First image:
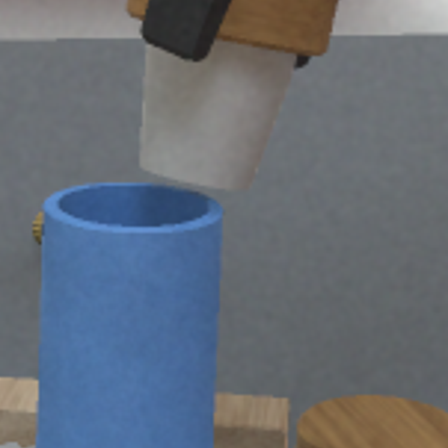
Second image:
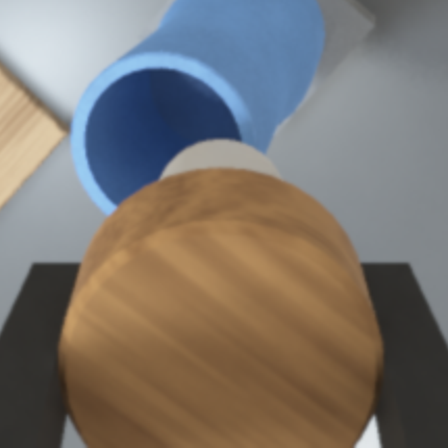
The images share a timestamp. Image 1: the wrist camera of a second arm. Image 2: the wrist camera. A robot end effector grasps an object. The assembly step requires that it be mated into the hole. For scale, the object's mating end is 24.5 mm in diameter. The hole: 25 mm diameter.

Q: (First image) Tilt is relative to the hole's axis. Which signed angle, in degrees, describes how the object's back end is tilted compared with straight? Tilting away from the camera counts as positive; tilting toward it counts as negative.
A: +8°

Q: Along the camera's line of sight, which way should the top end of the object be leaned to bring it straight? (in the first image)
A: Toward the camera

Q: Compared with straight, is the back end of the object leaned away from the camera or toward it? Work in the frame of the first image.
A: Away from the camera

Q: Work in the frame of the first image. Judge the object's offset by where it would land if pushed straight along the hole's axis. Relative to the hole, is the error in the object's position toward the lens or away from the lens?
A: Away from the lens

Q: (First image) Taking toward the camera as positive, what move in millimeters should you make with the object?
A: 5.9 mm

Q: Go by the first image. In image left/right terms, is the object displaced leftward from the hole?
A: No

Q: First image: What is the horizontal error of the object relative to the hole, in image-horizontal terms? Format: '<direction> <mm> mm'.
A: right 10.0 mm

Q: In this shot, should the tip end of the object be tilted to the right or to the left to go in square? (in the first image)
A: It should be tilted to the right.
